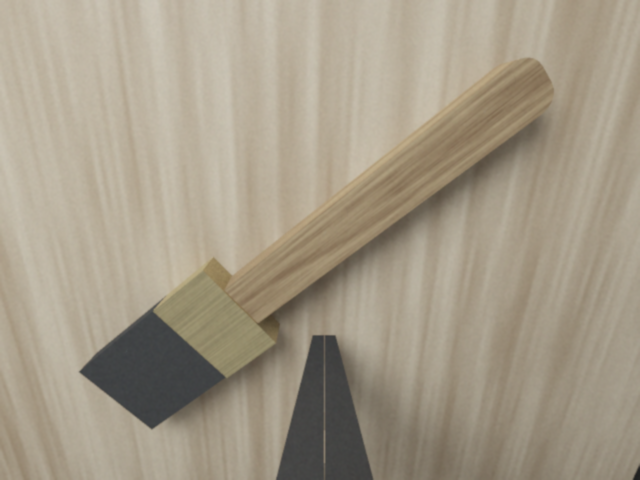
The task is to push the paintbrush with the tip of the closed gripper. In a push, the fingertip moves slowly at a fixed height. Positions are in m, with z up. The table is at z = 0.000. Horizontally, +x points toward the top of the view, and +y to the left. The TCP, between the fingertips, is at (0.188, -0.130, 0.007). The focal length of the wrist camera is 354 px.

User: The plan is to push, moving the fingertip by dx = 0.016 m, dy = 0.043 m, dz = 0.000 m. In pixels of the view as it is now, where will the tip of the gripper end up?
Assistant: (212, 314)

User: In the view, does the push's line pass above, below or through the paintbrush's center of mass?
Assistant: Below it

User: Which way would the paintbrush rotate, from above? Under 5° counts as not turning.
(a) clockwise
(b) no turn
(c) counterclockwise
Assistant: a

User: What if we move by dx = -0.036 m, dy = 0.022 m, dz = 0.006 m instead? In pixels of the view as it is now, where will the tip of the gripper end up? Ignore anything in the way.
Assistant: (272, 431)

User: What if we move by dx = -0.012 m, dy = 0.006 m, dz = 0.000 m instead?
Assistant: (309, 374)
